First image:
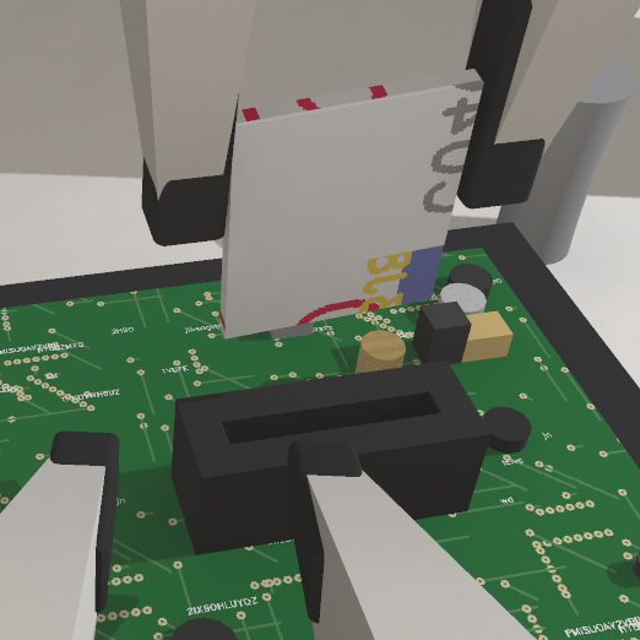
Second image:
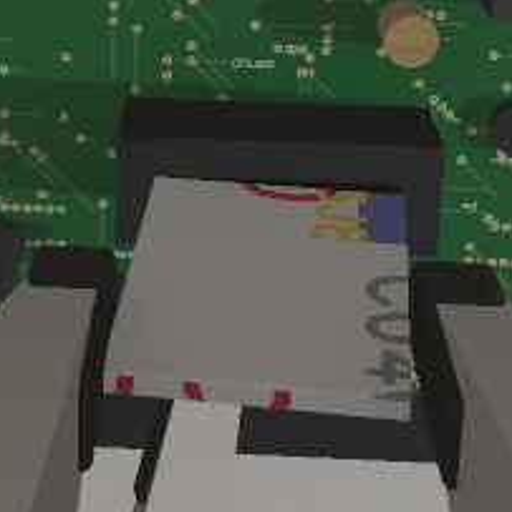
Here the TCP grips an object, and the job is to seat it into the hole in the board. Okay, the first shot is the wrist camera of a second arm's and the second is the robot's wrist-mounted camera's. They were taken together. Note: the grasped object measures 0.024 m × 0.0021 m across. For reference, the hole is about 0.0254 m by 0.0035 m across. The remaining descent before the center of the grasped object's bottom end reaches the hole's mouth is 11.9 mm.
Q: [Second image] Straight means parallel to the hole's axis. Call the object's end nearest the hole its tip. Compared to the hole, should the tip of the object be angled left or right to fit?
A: Left.
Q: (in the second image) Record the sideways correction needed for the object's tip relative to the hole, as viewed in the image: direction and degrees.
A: Left, 6°
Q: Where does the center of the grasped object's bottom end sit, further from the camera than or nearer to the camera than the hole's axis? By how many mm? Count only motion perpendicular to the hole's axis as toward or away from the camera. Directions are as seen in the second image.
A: 4.9 mm nearer
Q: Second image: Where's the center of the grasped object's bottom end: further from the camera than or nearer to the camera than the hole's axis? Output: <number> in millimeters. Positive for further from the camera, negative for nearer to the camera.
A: -4.9
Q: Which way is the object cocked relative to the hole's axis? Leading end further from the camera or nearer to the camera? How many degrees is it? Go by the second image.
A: 8° nearer
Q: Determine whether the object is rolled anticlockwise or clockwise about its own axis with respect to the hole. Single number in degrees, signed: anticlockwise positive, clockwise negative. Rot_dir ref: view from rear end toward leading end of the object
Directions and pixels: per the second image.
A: 0
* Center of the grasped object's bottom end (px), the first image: [325, 312]
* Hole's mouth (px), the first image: [331, 416]
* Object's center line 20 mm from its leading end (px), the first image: [343, 187]
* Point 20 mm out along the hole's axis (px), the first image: [355, 285]
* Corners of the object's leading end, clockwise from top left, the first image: [219, 325], [423, 286], [430, 300], [224, 340]
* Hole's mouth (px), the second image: [277, 196]
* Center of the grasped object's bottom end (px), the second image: [278, 194]
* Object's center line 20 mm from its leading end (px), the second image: [264, 310]
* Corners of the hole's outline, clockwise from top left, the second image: [157, 176], [400, 186], [397, 217], [156, 207]
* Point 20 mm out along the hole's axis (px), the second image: [284, 274]
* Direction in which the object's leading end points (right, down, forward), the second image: [0.15, -0.40, 0.91]
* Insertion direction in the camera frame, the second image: [0.06, -0.26, 0.96]
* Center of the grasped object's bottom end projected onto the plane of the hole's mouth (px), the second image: [274, 153]
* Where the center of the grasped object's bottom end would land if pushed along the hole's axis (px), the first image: [313, 387]
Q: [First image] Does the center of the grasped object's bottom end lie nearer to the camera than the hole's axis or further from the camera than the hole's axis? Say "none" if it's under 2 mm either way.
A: Further
